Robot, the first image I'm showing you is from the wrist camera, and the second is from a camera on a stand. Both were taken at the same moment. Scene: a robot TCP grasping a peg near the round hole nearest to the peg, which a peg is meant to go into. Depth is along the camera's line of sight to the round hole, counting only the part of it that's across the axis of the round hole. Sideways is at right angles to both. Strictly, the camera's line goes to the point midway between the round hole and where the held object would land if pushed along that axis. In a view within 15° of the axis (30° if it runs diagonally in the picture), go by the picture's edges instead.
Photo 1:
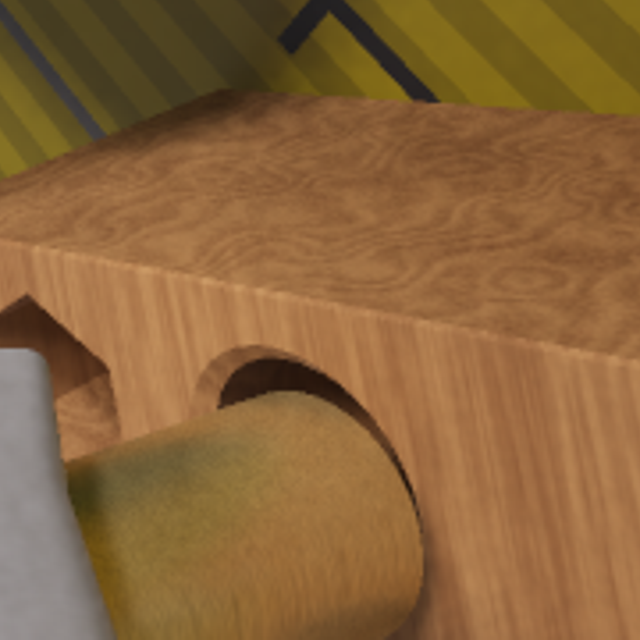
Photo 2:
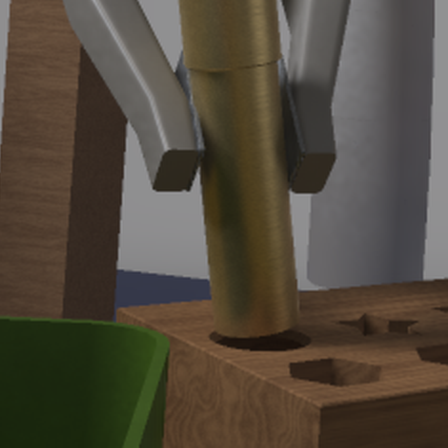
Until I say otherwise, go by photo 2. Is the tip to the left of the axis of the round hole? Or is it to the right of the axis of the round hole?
Left

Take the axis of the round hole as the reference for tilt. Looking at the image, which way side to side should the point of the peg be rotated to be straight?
Left

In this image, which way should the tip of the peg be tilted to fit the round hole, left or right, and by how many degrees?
Left, 9 degrees

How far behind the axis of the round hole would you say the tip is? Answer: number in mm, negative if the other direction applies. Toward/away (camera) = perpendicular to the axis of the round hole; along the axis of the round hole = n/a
3.6

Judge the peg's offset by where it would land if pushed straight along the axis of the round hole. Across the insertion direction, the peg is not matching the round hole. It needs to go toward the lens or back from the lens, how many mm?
Toward the lens, 3.6 mm.

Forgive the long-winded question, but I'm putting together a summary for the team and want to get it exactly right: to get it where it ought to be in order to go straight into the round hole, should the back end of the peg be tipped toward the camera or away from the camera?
Away

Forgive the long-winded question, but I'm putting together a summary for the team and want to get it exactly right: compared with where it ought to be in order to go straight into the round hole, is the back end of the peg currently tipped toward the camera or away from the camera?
Toward

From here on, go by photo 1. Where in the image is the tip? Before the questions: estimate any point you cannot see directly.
(314, 514)

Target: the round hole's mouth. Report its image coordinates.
(298, 479)

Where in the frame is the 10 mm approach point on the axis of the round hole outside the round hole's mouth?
(230, 525)

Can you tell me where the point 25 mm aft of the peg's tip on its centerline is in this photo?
(128, 594)

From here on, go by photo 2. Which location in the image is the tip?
(257, 323)

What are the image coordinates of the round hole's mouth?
(260, 338)

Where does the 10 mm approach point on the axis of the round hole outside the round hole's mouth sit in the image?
(263, 298)

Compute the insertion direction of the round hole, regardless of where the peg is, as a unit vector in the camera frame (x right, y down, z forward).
[-0.07, 1.00, 0.02]

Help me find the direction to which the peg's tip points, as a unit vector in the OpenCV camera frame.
[0.07, 0.99, 0.11]

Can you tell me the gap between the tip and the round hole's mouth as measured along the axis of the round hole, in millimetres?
2.9 mm

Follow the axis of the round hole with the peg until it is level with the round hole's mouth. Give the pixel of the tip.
(256, 334)

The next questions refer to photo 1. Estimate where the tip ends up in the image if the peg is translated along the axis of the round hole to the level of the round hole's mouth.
(333, 501)

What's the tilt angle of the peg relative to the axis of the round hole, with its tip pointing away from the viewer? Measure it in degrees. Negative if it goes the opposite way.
7

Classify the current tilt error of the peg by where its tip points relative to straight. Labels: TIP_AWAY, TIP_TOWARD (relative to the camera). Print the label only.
TIP_AWAY
